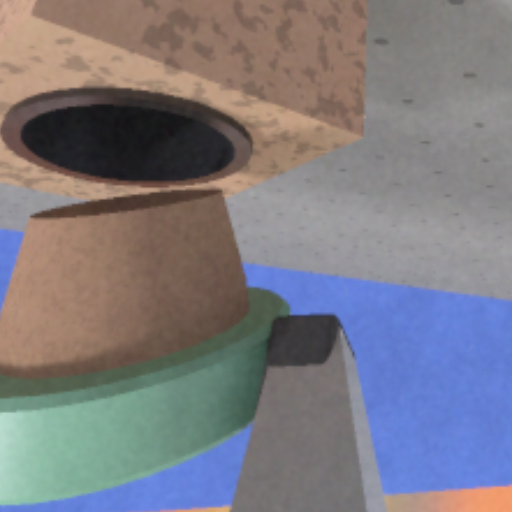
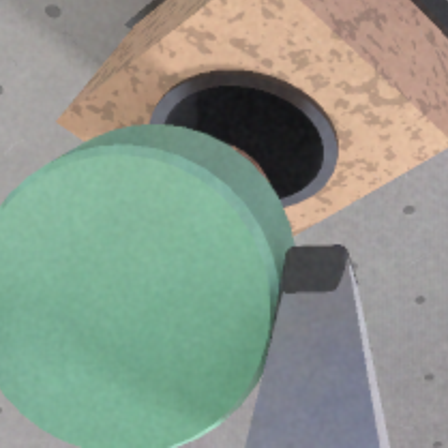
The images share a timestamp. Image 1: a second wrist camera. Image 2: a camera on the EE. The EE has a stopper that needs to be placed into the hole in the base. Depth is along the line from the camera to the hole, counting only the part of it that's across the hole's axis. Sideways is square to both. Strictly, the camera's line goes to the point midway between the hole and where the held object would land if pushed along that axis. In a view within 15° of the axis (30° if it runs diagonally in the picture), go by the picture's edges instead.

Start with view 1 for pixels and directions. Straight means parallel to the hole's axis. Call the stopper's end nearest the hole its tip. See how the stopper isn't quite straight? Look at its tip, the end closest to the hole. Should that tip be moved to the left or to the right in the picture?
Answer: Right
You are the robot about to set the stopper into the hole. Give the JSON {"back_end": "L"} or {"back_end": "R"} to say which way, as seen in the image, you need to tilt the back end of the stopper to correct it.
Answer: {"back_end": "L"}
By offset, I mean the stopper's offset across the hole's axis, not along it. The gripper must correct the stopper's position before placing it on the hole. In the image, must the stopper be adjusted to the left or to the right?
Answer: To the left
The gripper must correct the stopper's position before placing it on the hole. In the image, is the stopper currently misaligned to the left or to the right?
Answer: To the right
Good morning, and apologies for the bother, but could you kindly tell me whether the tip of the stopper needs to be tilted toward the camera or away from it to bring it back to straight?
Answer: Away
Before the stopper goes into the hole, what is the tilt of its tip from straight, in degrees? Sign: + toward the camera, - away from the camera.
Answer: +22°
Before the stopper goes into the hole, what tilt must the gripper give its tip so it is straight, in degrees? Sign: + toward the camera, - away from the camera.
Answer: -22°
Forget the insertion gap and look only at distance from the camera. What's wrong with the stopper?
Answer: Too close to the camera.
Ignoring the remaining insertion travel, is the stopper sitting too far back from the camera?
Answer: No.
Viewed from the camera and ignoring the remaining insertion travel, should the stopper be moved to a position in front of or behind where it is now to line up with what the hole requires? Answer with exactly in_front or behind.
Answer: behind
